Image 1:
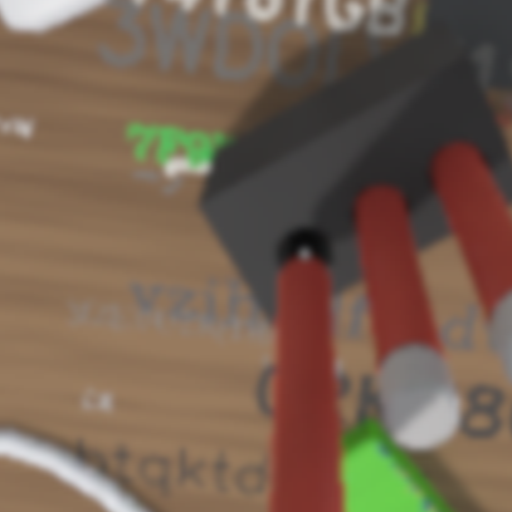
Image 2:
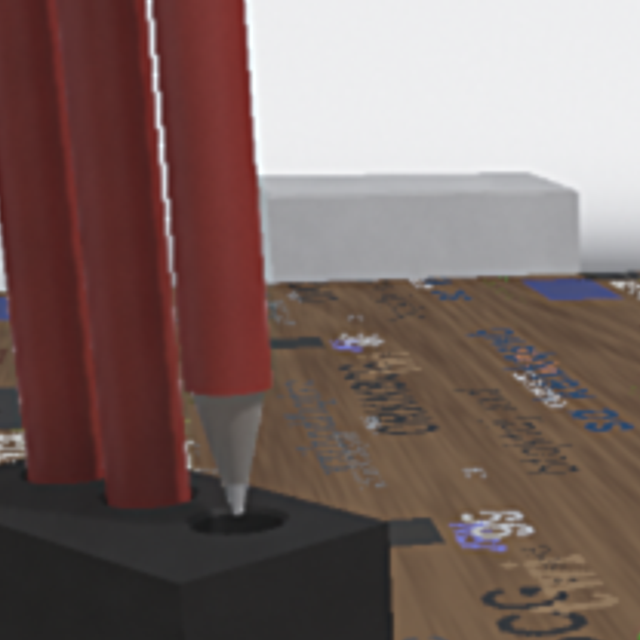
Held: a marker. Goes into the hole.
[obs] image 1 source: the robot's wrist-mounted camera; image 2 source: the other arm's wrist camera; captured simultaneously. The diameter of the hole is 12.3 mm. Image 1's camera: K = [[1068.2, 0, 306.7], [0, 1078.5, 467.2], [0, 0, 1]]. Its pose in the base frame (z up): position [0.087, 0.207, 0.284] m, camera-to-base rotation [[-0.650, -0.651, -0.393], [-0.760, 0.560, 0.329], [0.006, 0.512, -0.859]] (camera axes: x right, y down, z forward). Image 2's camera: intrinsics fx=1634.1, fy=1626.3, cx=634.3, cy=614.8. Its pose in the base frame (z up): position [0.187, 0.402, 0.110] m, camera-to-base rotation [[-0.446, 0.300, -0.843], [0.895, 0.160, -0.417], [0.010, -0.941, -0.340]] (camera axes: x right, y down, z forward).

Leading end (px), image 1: (304, 255)
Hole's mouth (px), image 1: (305, 253)
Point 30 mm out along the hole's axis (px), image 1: (305, 304)
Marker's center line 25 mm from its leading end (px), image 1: (304, 297)
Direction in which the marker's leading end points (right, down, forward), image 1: [-0.01, -0.51, 0.86]
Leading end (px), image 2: (237, 512)
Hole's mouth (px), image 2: (237, 520)
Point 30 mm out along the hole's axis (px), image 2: (220, 295)
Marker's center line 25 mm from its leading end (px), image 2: (223, 326)
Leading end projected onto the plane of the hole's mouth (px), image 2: (238, 520)
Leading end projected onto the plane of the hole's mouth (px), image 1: (304, 254)
